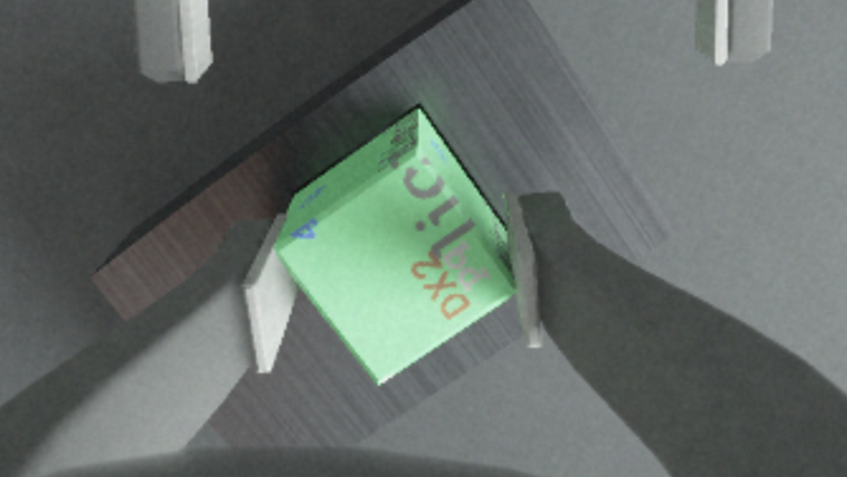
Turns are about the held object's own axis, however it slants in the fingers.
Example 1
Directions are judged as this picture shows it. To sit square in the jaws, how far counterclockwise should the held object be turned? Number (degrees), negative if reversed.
-30
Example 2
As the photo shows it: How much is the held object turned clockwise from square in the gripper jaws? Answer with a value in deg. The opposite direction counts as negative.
-30
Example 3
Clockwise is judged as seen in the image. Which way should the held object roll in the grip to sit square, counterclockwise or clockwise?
clockwise
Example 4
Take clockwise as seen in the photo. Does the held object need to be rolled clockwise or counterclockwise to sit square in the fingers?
clockwise
